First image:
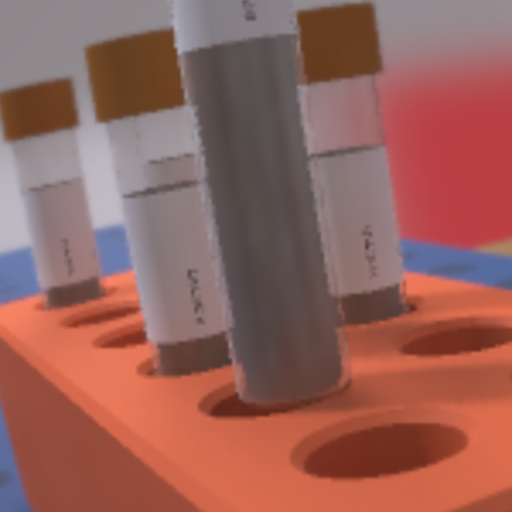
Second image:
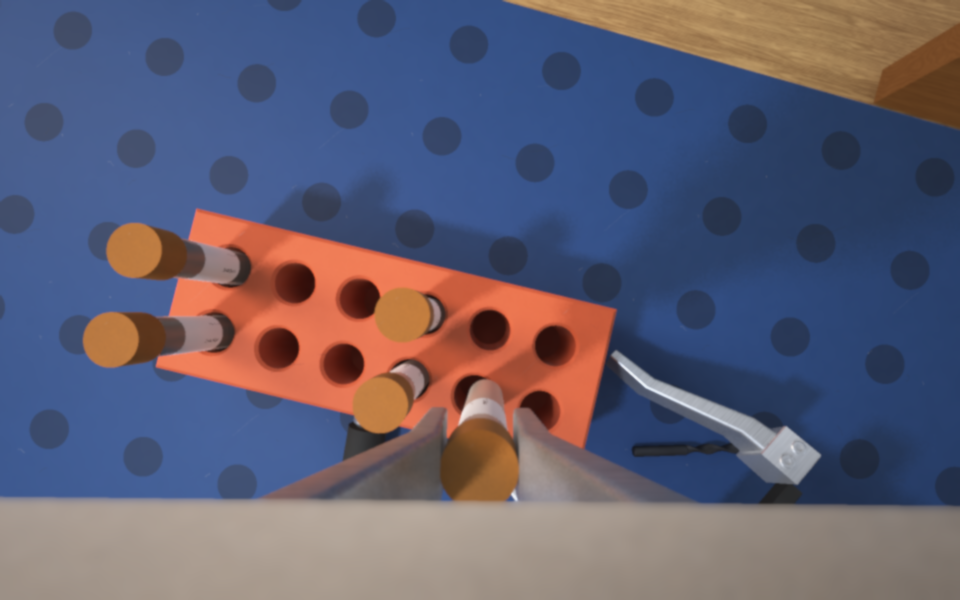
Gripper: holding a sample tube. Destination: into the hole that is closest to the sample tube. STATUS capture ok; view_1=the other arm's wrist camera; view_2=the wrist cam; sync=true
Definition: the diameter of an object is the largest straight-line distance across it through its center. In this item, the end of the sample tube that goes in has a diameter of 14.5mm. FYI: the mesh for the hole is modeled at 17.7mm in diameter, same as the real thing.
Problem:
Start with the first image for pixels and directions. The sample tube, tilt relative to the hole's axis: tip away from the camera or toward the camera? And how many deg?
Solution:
Toward, 1.3 deg

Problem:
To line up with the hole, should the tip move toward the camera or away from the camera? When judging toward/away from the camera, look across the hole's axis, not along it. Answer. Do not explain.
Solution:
Away

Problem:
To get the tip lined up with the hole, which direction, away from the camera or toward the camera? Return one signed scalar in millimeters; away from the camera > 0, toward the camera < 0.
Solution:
4
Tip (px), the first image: (297, 393)
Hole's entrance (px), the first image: (274, 391)
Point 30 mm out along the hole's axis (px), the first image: (232, 158)
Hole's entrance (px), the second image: (474, 396)
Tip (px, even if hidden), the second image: (485, 396)
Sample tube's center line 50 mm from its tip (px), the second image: (482, 426)
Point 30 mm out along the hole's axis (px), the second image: (472, 412)
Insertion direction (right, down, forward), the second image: [0.00, 0.02, 1.00]
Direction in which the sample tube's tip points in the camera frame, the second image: [0.02, 0.04, 1.00]
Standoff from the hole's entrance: 0 mm
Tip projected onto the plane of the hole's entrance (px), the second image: (485, 396)
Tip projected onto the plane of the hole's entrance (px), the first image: (297, 395)
